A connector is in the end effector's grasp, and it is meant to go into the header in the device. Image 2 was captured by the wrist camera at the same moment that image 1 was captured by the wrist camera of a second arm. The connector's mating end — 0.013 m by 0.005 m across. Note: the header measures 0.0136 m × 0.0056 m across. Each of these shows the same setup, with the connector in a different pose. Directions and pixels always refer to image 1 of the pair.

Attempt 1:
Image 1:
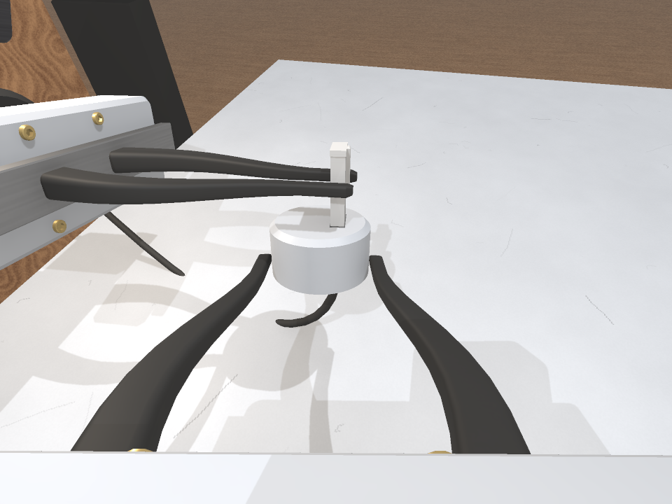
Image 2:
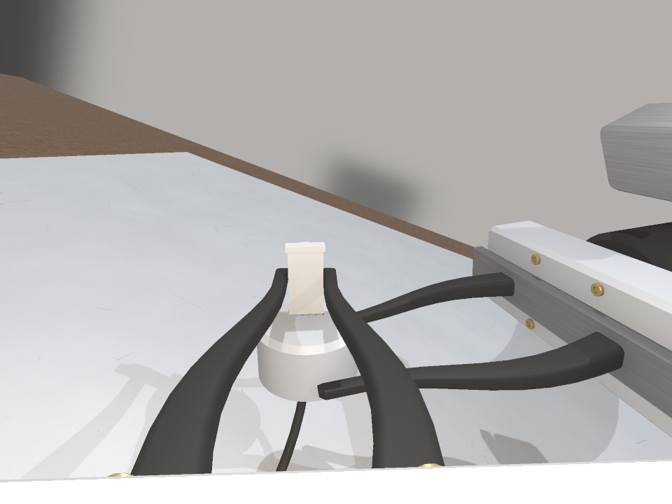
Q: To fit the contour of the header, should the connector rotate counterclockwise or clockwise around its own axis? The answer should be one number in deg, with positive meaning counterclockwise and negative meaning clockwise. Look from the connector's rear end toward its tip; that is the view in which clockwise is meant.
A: 0
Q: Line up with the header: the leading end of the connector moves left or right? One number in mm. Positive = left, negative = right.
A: 0.0
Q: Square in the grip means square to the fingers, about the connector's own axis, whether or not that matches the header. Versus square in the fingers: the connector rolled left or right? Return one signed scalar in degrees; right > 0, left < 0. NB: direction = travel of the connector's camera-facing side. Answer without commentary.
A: 4
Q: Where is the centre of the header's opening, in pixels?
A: (338, 220)
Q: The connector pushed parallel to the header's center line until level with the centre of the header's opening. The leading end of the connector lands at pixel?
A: (338, 220)

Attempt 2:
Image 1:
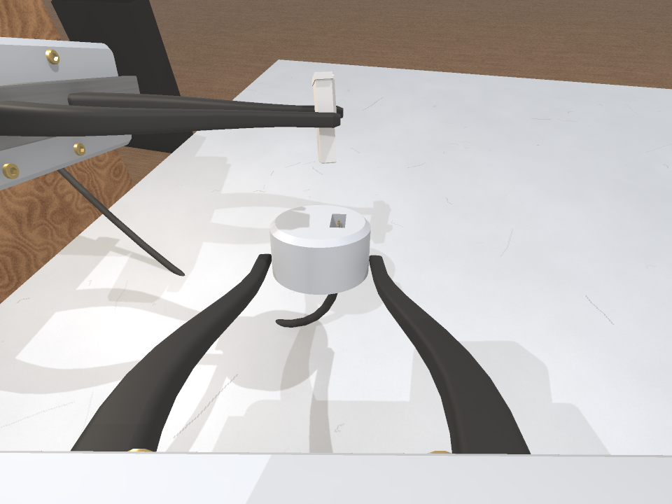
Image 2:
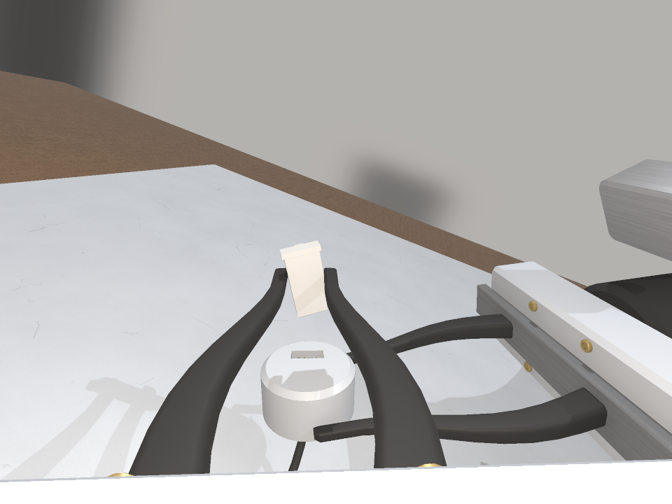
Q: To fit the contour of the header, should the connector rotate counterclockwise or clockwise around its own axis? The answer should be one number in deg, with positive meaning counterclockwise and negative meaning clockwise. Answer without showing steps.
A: -11
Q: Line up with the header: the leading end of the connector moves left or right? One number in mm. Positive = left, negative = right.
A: -4.1
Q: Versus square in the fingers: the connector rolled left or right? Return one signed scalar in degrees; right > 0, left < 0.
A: 11
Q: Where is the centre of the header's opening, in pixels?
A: (338, 220)
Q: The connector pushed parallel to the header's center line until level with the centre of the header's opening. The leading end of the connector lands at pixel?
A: (327, 222)

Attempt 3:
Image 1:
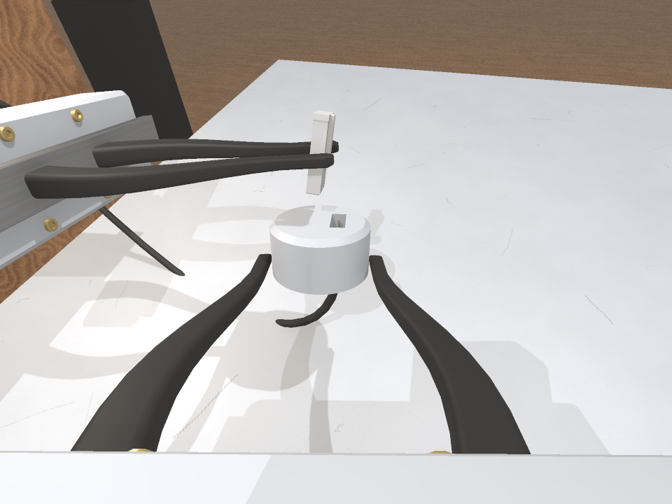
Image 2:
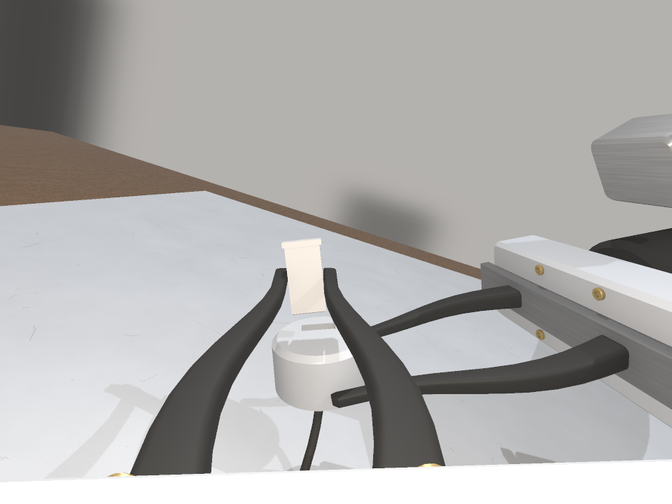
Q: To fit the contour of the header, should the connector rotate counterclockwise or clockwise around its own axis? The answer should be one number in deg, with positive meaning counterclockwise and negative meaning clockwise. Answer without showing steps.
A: 2
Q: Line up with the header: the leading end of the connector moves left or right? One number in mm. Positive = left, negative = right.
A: -8.5
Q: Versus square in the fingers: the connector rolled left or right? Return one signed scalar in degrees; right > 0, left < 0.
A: -1
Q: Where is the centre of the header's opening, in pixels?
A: (338, 220)
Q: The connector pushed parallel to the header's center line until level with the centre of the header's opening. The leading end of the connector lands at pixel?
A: (315, 216)
